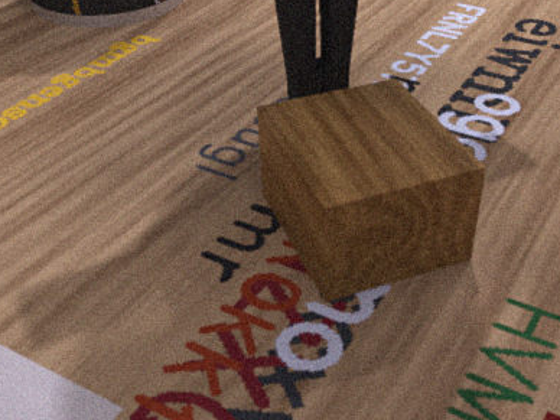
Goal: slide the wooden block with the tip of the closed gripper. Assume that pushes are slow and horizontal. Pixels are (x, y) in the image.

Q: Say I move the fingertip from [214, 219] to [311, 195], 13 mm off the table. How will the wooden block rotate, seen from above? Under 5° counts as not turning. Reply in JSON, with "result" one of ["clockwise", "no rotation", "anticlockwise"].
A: {"result": "no rotation"}
